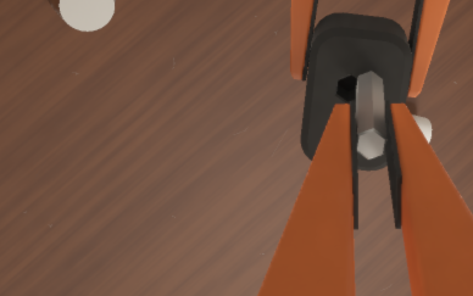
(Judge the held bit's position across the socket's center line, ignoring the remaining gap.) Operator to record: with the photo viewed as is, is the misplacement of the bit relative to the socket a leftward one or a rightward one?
Rightward
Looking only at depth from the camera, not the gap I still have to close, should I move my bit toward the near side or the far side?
Toward the far side.
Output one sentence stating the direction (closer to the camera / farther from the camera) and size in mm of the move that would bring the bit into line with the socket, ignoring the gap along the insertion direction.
Move it 1.5 mm farther from the camera.
